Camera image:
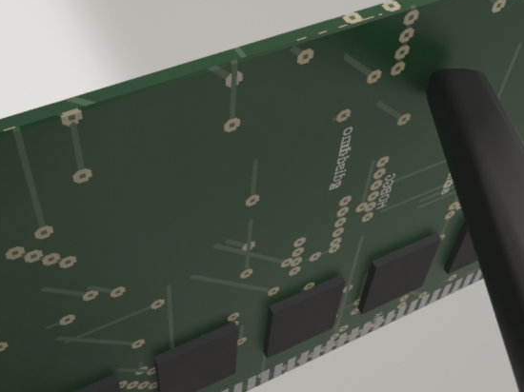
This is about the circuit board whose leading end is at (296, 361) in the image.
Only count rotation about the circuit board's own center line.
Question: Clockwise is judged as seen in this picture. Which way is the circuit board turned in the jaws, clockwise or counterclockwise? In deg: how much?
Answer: Counterclockwise, 25°
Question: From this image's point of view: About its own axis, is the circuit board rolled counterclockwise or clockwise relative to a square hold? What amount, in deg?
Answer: Counterclockwise, 25°
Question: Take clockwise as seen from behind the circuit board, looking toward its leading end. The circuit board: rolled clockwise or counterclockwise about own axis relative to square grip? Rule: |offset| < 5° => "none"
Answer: Counterclockwise
